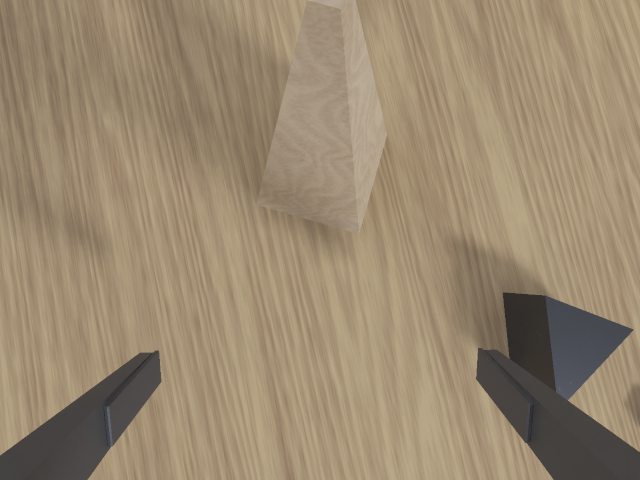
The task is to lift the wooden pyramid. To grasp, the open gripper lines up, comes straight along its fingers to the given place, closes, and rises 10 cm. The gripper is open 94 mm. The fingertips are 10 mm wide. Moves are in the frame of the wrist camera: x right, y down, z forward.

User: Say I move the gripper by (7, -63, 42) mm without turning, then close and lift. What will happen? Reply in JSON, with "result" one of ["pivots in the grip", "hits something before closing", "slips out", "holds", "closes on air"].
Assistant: {"result": "holds"}

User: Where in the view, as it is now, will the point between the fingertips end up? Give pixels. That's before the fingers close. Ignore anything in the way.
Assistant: (337, 176)
